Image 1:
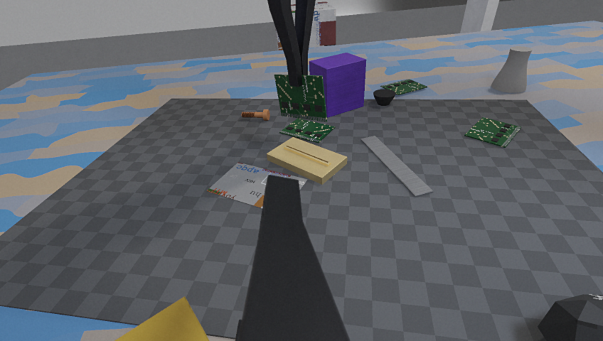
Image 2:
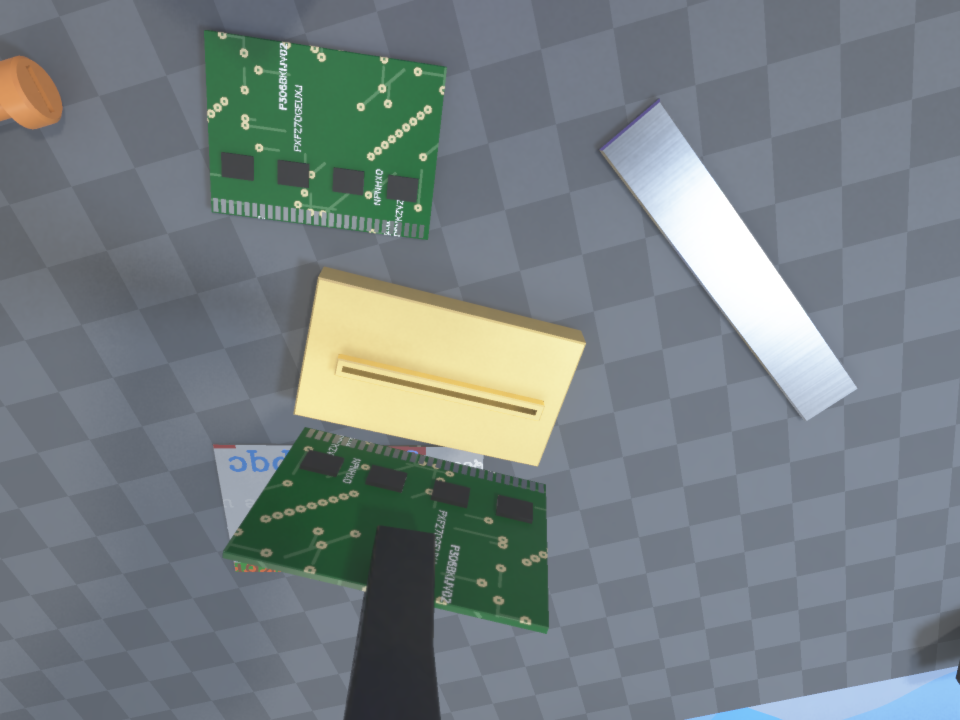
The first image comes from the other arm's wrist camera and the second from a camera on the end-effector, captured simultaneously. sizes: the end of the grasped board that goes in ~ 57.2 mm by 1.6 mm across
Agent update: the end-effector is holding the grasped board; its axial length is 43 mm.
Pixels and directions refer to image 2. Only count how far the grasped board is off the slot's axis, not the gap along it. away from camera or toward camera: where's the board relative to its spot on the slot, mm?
toward camera, 4.2 mm
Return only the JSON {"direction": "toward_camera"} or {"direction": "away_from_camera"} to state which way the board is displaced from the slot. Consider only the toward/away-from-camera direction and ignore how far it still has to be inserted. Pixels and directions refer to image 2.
{"direction": "toward_camera"}
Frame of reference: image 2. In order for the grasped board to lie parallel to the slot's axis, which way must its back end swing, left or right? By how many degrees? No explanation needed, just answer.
Right, 7°
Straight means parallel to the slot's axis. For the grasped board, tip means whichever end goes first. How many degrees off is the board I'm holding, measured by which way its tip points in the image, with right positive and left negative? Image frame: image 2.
7°
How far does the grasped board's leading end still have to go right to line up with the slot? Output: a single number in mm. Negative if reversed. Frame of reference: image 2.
3.2
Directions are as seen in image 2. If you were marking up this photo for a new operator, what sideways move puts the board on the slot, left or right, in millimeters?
Right, 3.2 mm
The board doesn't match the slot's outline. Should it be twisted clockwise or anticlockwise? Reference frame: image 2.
clockwise
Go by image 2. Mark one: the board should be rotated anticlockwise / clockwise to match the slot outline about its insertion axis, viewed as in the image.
clockwise
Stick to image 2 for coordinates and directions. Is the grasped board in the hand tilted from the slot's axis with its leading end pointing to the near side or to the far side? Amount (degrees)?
Far side, 3°
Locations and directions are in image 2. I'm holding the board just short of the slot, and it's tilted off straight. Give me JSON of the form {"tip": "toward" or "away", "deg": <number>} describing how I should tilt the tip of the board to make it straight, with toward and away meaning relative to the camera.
{"tip": "toward", "deg": 3}
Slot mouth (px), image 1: (306, 153)
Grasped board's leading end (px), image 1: (303, 118)
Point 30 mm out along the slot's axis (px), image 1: (304, 128)
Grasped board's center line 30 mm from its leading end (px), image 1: (298, 89)
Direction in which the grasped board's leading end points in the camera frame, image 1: [0.14, 0.86, 0.49]
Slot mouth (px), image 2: (441, 391)
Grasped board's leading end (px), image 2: (425, 458)
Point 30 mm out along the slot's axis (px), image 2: (439, 451)
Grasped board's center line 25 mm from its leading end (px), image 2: (405, 525)
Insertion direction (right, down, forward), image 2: [-0.03, -0.45, 0.89]
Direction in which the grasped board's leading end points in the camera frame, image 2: [0.08, -0.40, 0.91]
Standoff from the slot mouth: 38.7 mm
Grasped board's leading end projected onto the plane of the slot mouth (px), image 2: (430, 378)
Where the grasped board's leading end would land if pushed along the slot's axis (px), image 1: (305, 151)
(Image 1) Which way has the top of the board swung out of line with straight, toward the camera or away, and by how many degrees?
Away from the camera, 6°
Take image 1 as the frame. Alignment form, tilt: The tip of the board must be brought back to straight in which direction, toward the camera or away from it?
The tip must be brought back 6° away from the camera.
